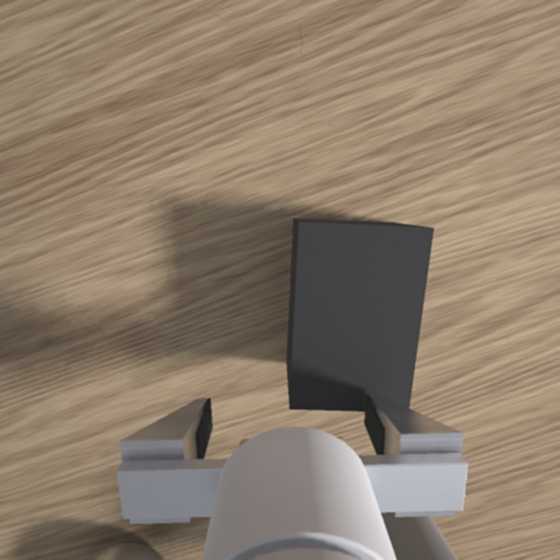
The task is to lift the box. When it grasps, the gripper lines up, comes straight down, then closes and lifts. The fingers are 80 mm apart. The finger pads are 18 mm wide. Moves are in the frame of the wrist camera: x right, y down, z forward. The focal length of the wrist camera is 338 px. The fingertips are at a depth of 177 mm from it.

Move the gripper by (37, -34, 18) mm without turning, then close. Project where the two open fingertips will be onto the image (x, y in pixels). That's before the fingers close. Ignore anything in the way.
(281, 342) and (419, 339)

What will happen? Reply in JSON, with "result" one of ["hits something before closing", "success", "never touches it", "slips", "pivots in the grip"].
{"result": "success"}

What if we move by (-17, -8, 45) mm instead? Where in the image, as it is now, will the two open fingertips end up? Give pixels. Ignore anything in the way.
(199, 374) and (320, 371)

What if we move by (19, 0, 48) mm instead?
(255, 384) and (375, 381)
